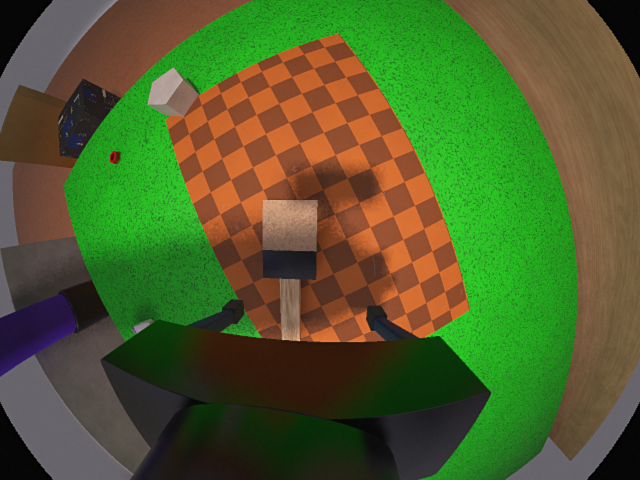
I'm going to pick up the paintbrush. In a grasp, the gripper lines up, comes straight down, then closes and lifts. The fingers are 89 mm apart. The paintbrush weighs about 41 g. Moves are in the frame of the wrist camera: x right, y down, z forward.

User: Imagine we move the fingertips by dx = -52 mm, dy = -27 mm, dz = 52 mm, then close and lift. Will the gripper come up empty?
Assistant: Yes
